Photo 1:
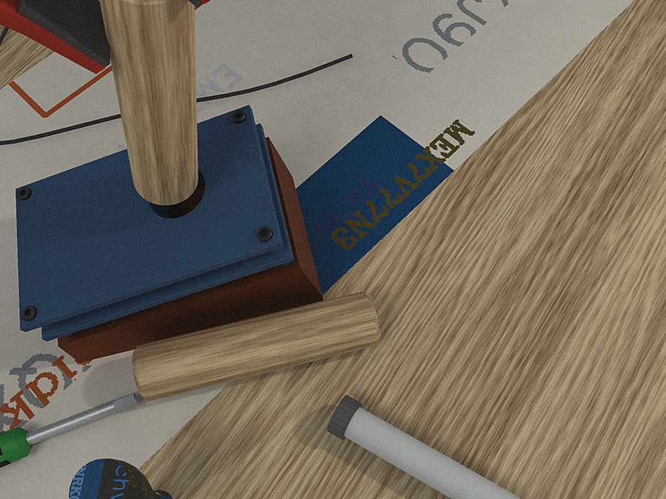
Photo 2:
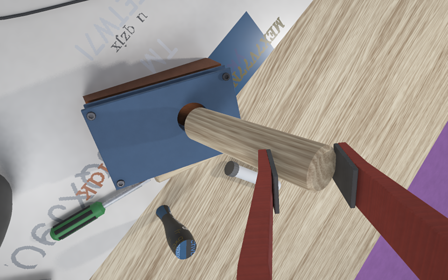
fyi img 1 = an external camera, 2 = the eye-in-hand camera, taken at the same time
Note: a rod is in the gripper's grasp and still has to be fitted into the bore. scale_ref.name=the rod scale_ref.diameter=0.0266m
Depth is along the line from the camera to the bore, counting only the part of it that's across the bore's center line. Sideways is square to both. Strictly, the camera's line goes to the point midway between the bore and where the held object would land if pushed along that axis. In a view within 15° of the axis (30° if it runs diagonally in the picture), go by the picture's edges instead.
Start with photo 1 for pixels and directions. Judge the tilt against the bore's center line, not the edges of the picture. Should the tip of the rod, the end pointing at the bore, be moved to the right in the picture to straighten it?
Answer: Yes
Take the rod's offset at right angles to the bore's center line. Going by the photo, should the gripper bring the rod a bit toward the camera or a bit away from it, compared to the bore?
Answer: A bit away from the camera, 1.0 mm.
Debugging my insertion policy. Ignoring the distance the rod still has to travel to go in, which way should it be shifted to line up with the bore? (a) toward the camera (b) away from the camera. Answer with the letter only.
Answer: b
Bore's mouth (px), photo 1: (176, 190)
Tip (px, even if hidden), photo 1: (166, 180)
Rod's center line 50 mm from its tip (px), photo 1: (158, 106)
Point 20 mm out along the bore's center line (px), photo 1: (155, 168)
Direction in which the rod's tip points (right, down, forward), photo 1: [-0.16, 0.43, 0.89]
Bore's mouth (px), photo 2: (193, 118)
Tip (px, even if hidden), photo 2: (197, 123)
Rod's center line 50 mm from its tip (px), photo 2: (240, 139)
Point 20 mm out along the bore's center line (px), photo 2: (198, 126)
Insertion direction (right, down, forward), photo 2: [-0.30, -0.36, 0.88]
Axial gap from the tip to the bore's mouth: 11.1 mm
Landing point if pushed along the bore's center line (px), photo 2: (194, 119)
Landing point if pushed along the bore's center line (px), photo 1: (177, 192)
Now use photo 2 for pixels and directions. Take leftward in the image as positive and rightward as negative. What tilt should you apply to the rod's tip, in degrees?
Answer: -23°
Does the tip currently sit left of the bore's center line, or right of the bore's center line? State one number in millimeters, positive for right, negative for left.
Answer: +0.6
